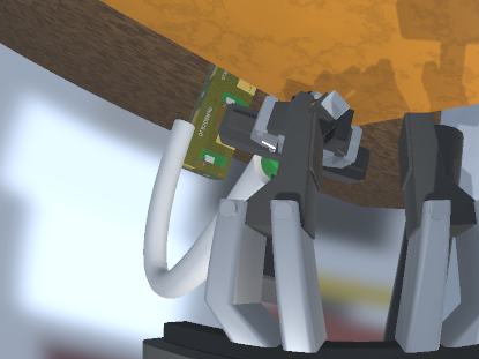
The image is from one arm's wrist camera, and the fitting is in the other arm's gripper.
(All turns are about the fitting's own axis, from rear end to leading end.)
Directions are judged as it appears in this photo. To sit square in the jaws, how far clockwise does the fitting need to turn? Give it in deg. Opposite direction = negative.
-30.1
